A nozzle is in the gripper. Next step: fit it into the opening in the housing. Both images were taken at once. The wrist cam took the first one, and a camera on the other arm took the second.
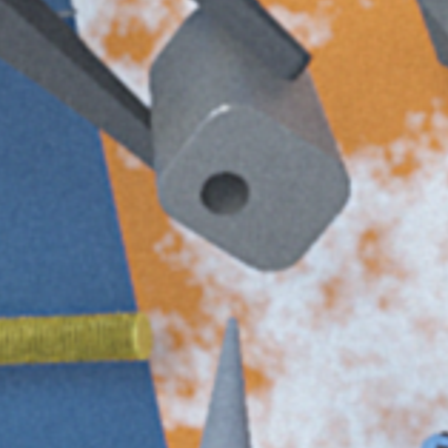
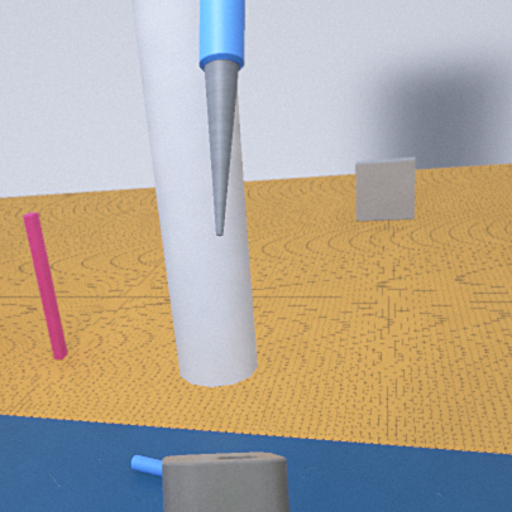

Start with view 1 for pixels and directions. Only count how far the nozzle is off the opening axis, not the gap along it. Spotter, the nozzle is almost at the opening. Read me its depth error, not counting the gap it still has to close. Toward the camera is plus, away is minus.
+4.4 mm

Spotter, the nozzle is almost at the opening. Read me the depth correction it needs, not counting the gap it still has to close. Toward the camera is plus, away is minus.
-4.4 mm

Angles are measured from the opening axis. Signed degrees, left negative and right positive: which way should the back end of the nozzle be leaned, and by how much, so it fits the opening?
+6°

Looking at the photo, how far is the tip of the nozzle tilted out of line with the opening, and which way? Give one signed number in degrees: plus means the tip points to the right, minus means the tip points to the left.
6°

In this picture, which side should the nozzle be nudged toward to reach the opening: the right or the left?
It should be nudged toward the right.

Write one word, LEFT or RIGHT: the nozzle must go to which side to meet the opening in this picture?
RIGHT
